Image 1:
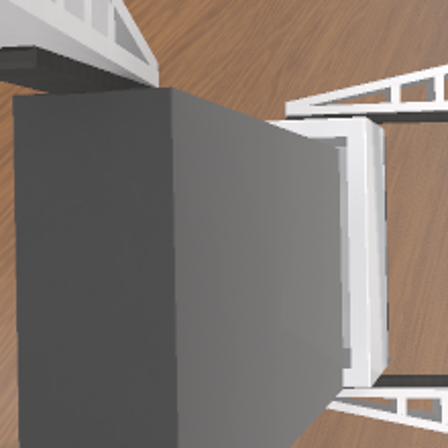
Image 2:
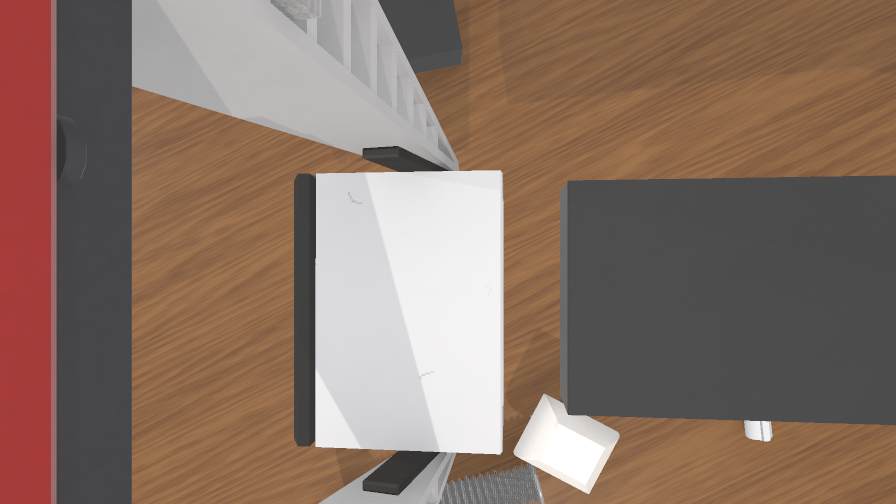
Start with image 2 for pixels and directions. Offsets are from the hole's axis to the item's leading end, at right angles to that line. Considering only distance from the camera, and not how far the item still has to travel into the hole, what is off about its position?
It is too close to the camera
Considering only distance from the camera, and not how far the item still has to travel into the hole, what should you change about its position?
Move it farther from the camera
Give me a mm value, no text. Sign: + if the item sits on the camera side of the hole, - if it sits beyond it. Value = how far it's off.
1
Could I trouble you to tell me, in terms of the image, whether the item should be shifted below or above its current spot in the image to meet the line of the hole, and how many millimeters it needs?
Below, 3 mm
